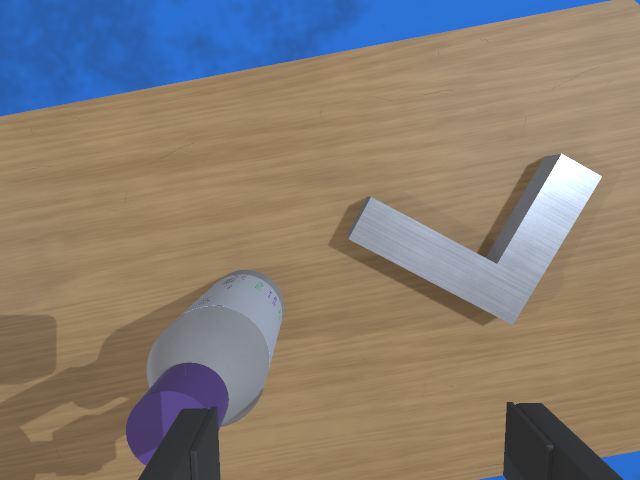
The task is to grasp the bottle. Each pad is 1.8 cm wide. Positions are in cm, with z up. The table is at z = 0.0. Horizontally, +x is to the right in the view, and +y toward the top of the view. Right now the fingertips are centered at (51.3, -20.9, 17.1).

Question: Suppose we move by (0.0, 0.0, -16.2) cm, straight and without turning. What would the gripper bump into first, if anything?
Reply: The bottle

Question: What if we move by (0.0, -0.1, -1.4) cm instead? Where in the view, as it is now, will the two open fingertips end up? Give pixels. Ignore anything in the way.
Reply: (232, 413) and (478, 409)

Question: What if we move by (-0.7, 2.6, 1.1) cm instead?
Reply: (162, 356) and (503, 351)

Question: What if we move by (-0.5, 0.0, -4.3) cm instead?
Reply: (234, 361) and (426, 358)

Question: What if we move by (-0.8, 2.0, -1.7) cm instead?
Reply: (204, 331) and (448, 328)

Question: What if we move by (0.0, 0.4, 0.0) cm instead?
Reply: (218, 426) and (505, 421)
